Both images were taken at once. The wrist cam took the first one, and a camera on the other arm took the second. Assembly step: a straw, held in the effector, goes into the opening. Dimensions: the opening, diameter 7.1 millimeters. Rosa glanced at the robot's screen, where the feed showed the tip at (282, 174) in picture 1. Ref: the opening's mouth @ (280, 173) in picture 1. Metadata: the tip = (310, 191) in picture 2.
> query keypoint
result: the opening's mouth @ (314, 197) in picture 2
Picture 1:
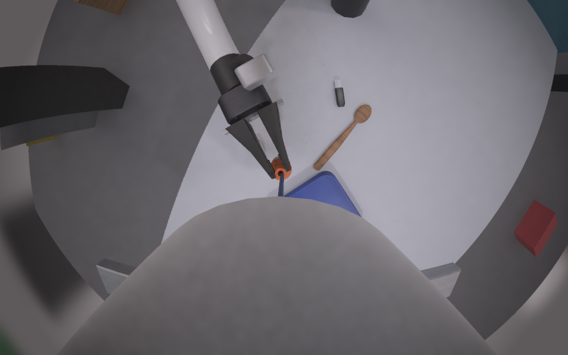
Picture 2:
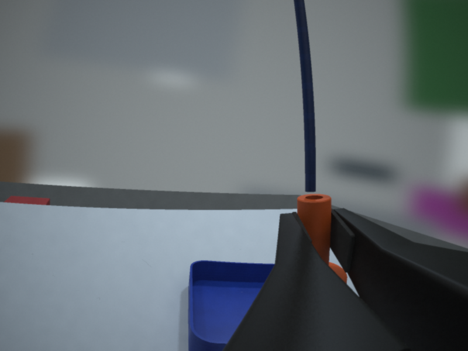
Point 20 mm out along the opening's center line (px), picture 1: (280, 176)
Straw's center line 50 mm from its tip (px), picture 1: (281, 183)
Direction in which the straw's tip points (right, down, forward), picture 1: [0.00, -0.19, 0.98]
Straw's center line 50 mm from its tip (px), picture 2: (305, 64)
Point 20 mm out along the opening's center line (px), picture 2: (312, 145)
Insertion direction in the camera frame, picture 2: [0.07, 0.99, 0.13]
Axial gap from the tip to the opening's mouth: 2.2 mm
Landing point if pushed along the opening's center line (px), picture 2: (310, 196)
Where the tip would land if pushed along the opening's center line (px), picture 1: (282, 174)
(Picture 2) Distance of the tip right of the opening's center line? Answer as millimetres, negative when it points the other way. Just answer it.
-1.5
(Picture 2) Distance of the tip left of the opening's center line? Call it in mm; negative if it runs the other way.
1.5
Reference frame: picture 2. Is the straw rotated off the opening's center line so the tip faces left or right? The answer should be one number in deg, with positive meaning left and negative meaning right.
1
